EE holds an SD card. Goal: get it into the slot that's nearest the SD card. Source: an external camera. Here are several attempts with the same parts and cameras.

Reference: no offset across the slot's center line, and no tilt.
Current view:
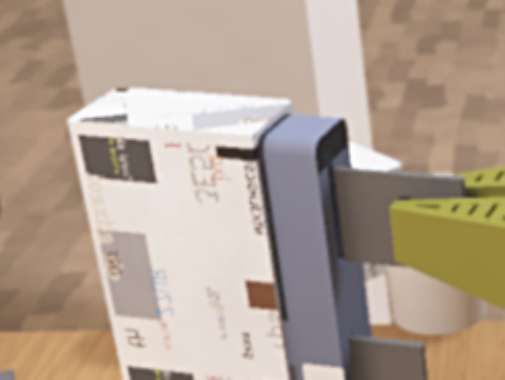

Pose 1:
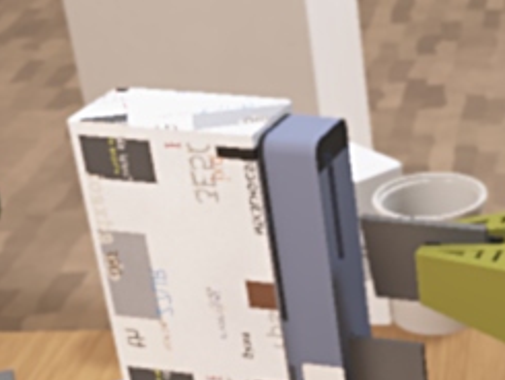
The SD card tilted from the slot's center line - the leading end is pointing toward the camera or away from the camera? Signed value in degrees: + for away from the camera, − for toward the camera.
0

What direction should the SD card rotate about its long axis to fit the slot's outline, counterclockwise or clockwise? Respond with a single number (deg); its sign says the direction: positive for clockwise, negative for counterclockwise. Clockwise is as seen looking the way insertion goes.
10

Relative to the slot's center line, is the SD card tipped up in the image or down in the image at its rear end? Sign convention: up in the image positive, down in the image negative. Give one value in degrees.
0

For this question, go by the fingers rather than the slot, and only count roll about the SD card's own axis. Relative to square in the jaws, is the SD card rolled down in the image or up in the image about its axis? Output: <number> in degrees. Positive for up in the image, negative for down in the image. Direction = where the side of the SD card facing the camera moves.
-10
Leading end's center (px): (368,256)
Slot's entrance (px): (336,213)
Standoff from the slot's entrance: 0.44 cm

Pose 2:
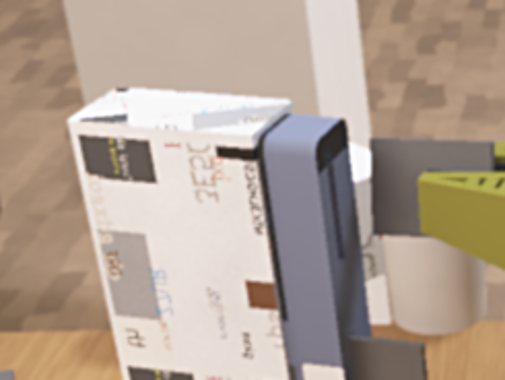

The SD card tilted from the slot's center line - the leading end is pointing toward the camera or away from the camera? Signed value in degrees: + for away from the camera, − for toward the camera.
1

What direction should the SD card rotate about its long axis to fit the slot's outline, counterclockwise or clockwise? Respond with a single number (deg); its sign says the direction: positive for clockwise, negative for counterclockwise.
-17

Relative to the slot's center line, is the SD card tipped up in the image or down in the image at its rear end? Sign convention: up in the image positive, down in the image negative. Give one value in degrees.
2

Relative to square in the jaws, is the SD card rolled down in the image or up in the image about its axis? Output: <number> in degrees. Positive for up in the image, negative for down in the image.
17
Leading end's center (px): (372,186)
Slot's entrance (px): (336,213)
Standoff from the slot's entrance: 0.26 cm

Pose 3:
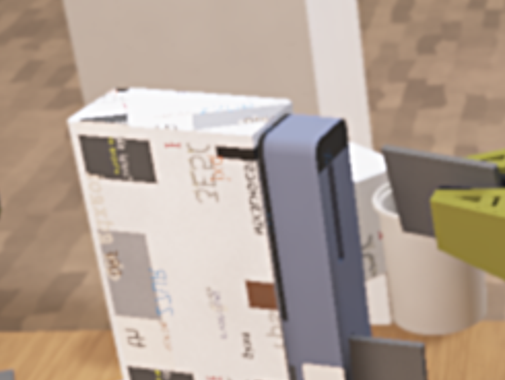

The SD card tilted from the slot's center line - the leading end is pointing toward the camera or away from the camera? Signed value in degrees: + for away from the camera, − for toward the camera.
13

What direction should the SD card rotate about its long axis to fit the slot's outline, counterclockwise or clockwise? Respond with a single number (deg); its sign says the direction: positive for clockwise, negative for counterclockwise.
11

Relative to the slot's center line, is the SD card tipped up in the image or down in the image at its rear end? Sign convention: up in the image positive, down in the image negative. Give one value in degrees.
-5

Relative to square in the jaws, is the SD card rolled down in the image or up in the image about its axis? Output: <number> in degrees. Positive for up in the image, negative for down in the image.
-2
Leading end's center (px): (393,188)
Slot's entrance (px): (336,213)
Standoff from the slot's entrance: 1.02 cm

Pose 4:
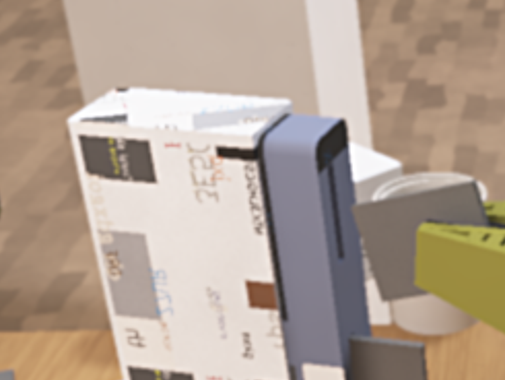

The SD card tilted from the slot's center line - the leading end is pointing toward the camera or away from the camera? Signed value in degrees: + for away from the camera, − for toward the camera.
7

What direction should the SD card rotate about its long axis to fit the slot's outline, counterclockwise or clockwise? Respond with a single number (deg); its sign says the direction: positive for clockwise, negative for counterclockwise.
-8

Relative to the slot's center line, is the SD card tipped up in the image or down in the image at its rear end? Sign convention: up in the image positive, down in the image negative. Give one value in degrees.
14

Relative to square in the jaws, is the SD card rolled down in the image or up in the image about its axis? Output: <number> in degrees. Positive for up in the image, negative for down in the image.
4
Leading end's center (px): (367,253)
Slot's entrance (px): (336,213)
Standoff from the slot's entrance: 1.08 cm

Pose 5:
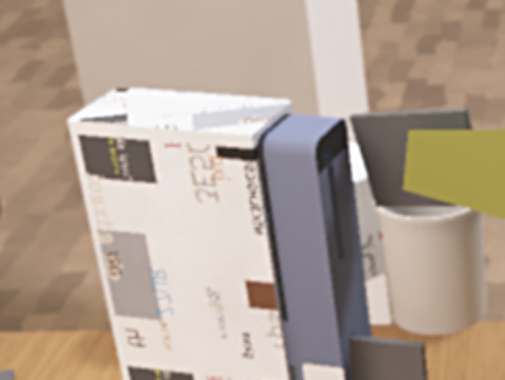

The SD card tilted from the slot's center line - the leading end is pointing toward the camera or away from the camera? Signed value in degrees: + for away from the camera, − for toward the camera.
12

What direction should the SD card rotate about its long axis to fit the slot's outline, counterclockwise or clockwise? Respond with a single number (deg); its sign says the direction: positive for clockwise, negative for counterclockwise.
3

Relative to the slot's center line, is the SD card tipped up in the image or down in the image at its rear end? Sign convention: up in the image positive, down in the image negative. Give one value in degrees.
5

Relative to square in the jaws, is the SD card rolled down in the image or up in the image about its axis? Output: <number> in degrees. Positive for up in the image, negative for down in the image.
-24
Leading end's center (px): (363,161)
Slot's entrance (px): (336,213)
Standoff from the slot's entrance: 0.23 cm

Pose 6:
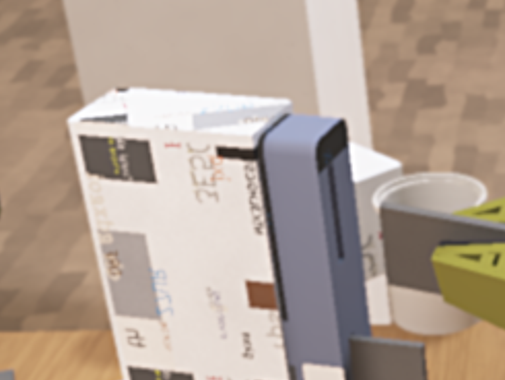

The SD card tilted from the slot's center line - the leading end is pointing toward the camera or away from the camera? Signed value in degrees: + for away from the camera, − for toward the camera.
-3

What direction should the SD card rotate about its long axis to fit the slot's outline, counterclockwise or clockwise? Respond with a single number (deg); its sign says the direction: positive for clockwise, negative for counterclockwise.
12

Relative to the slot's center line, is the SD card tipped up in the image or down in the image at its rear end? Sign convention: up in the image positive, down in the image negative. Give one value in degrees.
-5

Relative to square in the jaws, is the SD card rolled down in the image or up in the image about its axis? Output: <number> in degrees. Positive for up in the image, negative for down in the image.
4
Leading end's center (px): (383,243)
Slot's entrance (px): (336,213)
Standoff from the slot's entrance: 1.15 cm
